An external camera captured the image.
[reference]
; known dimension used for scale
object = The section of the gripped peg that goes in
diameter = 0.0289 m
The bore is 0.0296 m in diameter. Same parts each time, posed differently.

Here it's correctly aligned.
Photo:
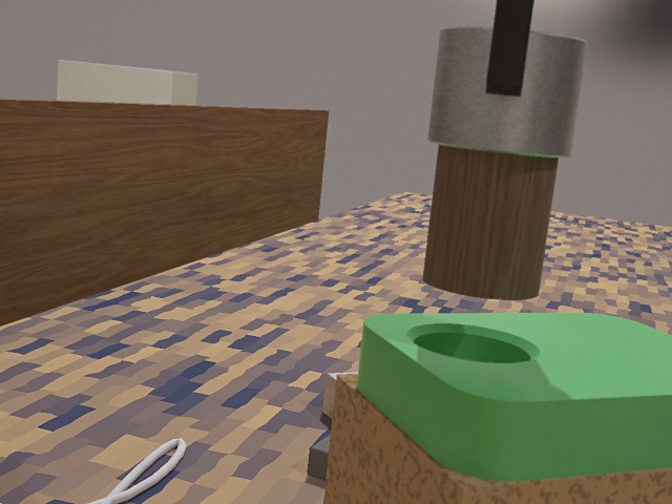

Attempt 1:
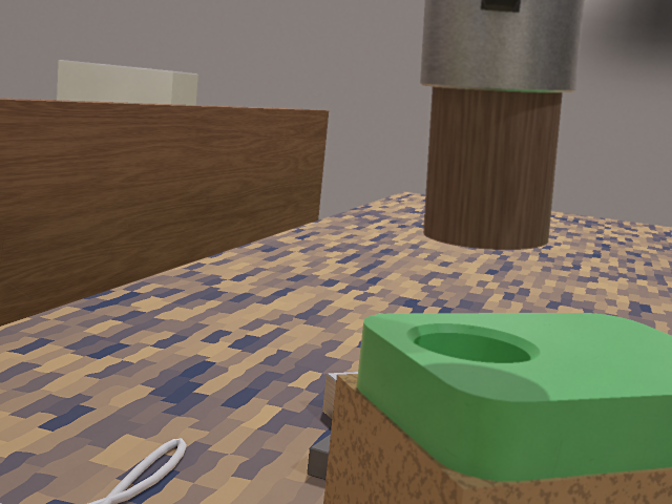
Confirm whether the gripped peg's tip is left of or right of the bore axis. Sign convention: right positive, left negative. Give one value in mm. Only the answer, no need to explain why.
-0.3
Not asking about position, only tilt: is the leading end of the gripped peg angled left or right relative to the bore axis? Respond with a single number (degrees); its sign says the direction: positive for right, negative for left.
+3
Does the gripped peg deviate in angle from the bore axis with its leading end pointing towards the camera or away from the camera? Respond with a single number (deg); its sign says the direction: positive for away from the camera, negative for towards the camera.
+3
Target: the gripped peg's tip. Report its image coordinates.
(485, 236)

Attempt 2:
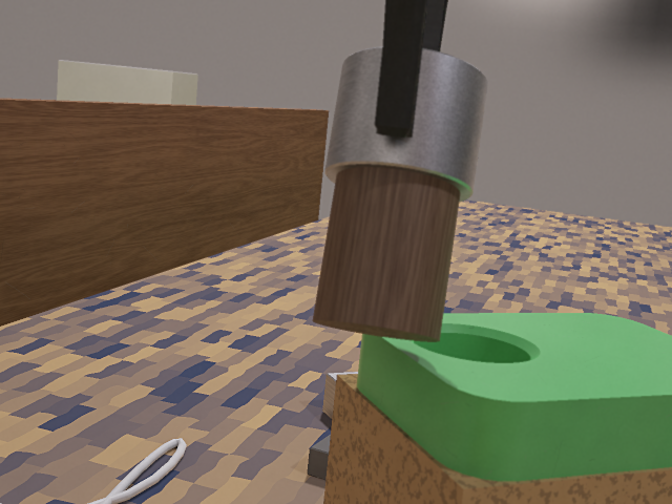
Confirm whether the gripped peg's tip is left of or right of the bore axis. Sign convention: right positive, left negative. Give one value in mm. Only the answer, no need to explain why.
-23.1
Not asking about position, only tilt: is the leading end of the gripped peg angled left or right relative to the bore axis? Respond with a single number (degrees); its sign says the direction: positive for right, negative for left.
-1
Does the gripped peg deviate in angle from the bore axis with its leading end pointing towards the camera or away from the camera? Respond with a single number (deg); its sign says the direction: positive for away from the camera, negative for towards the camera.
-20
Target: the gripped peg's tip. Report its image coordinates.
(375, 331)

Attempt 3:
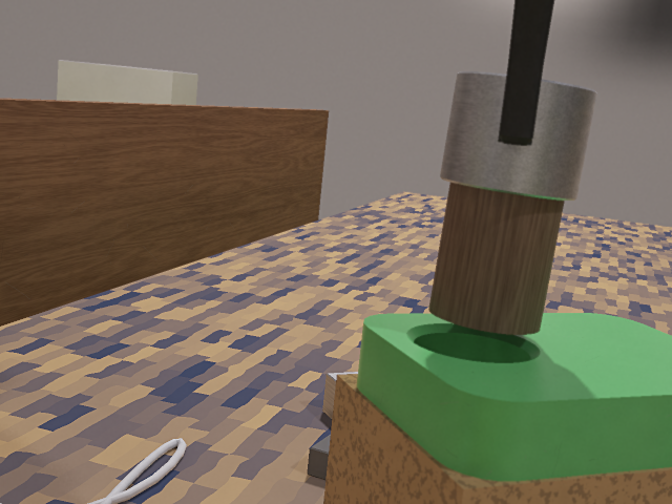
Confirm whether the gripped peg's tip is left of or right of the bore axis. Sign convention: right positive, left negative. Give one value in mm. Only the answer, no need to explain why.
+2.0
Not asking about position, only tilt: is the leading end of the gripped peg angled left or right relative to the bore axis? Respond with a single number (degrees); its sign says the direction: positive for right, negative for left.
-2
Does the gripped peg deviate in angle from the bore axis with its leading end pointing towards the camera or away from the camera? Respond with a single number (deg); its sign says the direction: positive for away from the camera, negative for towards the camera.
-2
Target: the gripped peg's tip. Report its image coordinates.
(483, 318)

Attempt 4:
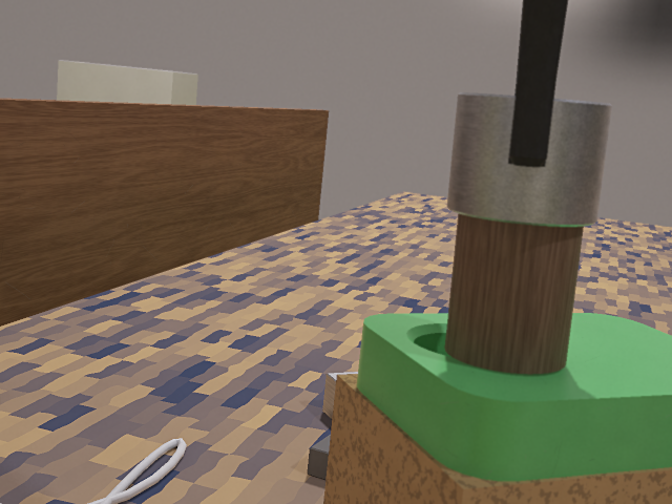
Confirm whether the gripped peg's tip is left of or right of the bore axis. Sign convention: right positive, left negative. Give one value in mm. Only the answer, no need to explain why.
+8.1
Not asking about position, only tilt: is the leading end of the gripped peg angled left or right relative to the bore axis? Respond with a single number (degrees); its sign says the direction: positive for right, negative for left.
+1
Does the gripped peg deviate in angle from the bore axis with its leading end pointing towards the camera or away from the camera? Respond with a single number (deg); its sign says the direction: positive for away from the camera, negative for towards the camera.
0
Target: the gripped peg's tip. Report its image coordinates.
(504, 354)

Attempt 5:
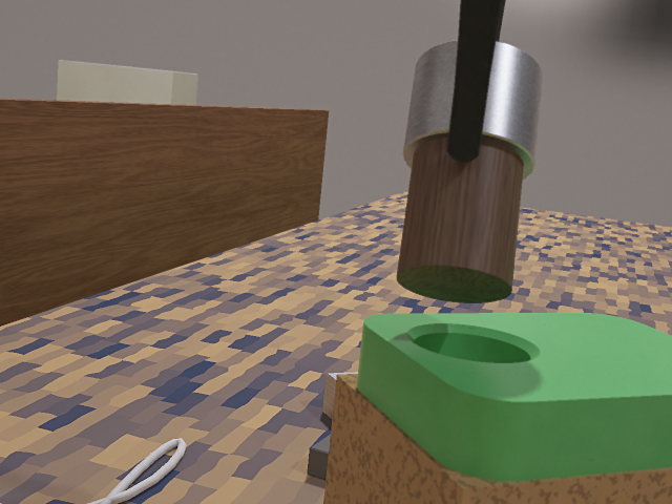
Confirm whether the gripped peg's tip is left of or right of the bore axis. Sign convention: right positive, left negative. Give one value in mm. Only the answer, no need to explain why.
-6.5
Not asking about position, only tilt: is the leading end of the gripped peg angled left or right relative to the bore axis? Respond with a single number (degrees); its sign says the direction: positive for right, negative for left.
+1
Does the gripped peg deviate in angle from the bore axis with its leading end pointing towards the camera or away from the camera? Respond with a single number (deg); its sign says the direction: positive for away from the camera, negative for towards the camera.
-30
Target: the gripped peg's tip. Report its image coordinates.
(453, 285)

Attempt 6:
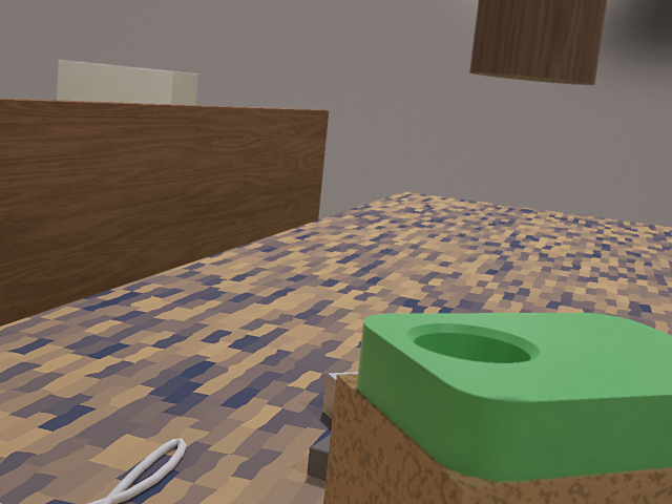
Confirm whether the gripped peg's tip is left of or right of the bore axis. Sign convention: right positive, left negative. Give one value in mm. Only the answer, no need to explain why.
+5.5
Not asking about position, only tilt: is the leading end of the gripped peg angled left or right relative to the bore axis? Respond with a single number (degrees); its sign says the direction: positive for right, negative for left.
0
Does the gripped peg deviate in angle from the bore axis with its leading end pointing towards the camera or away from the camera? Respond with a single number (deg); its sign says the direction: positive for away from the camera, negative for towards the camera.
0
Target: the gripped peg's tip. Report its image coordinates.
(531, 78)

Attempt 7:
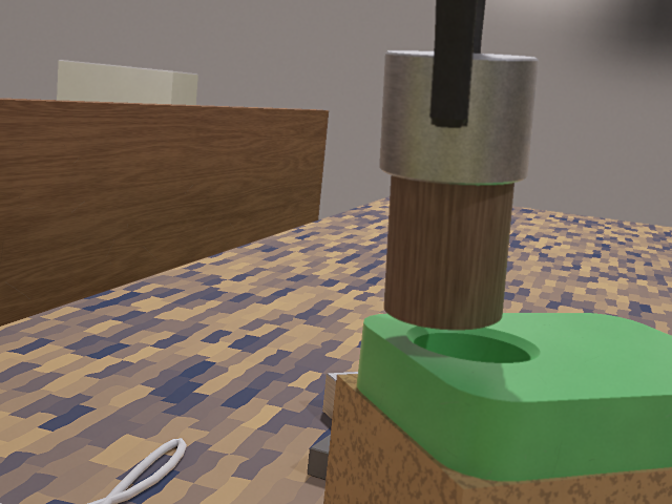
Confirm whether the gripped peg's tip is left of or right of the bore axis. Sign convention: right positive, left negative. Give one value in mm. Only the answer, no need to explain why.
-8.3
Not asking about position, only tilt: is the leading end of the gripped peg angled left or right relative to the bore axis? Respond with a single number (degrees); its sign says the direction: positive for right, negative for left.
+3
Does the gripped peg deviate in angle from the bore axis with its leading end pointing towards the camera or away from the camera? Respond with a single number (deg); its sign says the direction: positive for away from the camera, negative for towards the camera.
+5
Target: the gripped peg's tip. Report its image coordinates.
(442, 310)
